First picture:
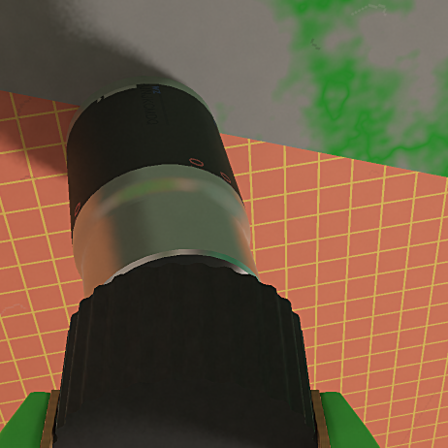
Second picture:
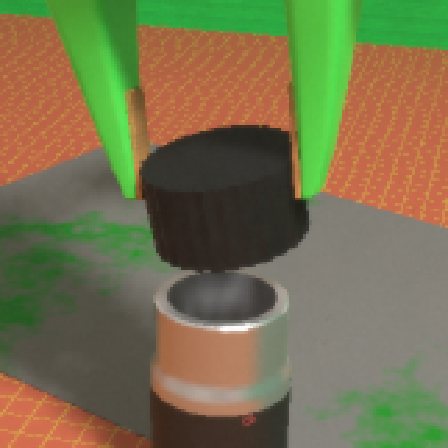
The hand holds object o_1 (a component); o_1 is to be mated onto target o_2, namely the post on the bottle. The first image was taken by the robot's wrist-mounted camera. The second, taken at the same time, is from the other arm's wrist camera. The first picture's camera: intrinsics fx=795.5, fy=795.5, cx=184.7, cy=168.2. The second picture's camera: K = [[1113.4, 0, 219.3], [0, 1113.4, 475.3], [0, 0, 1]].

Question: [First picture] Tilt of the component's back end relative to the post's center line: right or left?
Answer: Left

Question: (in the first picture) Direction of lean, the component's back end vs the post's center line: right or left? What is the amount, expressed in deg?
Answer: 9° left

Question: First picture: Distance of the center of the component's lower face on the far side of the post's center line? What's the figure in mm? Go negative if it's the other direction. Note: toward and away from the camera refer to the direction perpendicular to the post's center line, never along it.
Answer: -9.0

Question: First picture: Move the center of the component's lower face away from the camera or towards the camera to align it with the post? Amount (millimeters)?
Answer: 9.0 mm away

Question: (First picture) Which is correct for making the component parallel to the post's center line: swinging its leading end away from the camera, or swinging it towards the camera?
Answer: Away

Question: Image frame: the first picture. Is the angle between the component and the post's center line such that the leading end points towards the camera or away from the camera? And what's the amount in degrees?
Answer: 4° towards
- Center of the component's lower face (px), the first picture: x=185, y=340
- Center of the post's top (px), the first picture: x=177, y=319
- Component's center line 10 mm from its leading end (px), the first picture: x=185, y=390
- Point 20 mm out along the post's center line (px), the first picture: x=194, y=403
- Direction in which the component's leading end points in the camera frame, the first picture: [0.00, -0.66, 0.75]
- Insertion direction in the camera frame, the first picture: [-0.15, -0.59, 0.80]
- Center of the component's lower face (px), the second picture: x=232, y=234
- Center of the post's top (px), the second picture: x=222, y=295
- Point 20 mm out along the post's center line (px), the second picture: x=223, y=223
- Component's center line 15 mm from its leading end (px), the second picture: x=223, y=180
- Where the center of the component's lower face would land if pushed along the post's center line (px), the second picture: x=230, y=281
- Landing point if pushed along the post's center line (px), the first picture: x=174, y=286

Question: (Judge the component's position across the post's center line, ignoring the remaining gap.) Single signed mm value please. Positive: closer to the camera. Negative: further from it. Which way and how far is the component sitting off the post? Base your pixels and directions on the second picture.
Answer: -8.8

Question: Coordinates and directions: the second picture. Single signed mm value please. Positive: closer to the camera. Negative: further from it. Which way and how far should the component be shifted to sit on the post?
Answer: 8.8
